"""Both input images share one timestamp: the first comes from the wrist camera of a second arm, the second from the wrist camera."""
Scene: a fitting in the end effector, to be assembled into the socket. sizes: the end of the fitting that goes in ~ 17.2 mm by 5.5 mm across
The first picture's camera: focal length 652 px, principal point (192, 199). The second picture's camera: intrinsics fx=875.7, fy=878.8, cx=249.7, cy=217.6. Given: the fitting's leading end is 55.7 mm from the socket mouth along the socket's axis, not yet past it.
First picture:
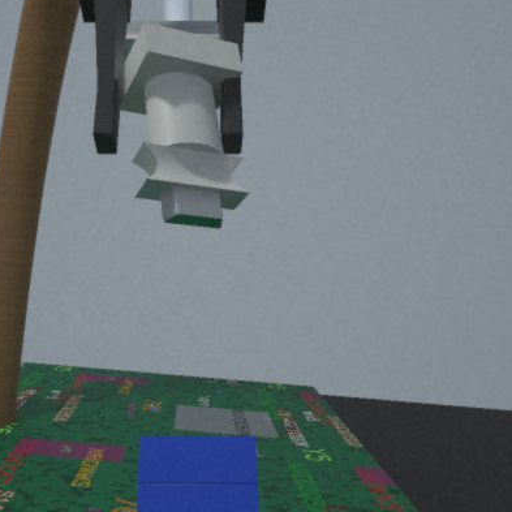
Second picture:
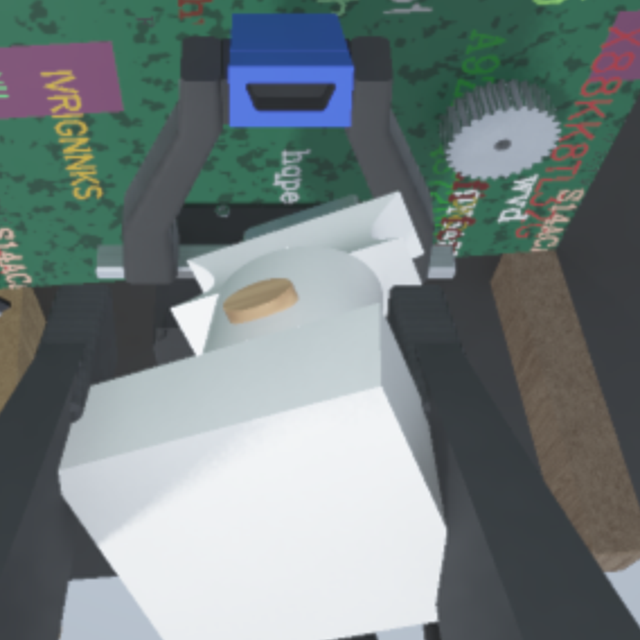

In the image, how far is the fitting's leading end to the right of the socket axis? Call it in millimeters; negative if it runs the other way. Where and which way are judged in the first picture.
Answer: 0.0

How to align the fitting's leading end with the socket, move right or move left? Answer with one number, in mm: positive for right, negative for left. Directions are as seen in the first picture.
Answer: 0.0

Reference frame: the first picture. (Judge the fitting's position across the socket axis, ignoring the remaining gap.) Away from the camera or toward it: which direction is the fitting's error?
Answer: Away from the camera.

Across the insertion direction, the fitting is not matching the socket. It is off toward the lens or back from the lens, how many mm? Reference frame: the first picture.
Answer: Back from the lens, 2.0 mm.

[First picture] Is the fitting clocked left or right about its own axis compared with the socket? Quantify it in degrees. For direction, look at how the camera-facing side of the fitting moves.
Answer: right, 24 degrees

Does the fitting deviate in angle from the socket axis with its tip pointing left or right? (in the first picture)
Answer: right

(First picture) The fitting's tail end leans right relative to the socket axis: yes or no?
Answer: no

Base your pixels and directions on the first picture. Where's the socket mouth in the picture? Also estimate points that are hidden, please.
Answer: (197, 441)

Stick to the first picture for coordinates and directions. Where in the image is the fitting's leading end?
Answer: (196, 221)

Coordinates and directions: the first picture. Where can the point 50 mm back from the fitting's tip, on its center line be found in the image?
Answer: (177, 76)

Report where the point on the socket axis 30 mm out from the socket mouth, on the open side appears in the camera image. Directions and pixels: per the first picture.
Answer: (197, 310)

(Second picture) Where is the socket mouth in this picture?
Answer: (290, 97)

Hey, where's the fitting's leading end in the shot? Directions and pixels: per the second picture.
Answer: (306, 227)

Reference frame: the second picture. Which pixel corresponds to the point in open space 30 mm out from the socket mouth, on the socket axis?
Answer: (297, 162)

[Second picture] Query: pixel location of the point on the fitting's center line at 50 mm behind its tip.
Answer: (274, 496)

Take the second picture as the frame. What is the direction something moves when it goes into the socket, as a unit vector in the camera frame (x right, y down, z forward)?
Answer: [0.00, -0.48, 0.88]

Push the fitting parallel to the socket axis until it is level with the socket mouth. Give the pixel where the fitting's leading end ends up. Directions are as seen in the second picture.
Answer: (290, 87)

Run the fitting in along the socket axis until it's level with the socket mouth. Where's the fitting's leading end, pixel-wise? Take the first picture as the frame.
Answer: (197, 443)
